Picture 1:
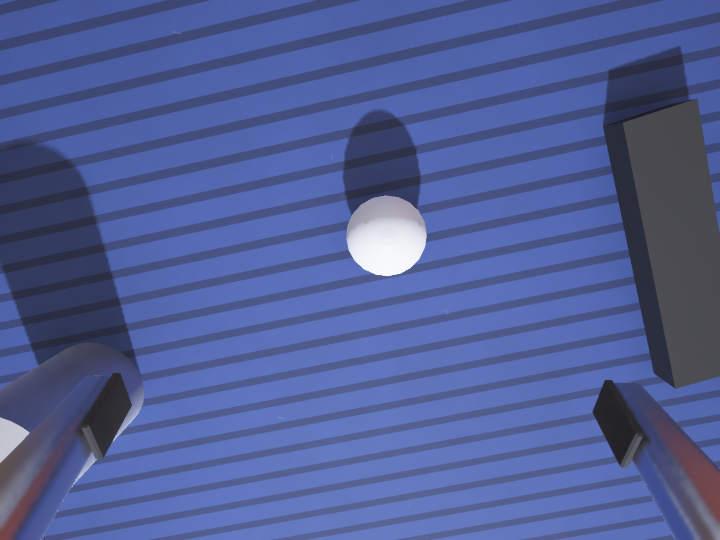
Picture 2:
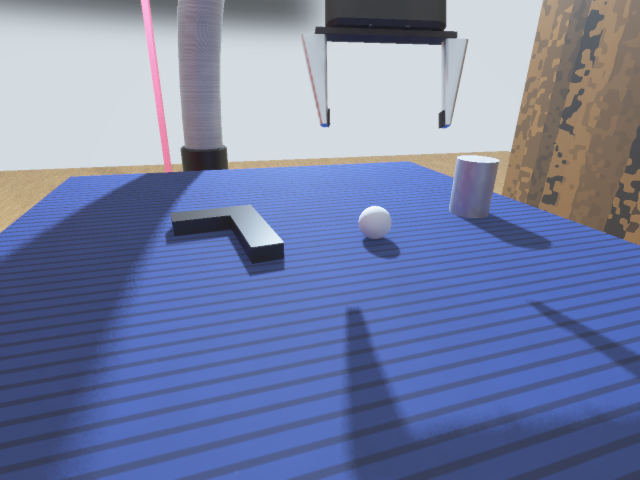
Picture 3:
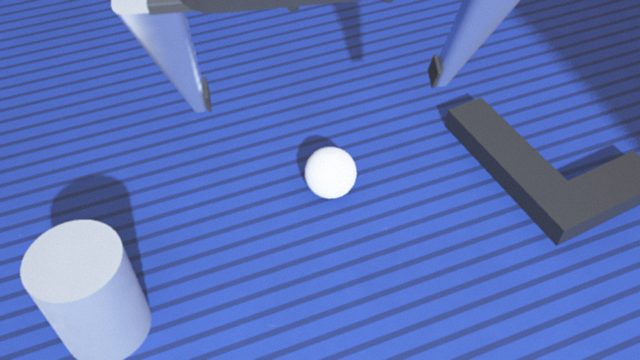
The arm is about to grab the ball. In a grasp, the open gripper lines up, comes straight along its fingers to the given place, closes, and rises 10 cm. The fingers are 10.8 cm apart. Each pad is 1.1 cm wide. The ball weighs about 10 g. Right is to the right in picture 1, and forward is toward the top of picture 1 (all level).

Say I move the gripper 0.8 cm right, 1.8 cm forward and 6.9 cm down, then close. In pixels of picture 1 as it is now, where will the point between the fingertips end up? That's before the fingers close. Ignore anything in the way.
(385, 257)

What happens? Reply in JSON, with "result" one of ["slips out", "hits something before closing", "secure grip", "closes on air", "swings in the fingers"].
{"result": "closes on air"}
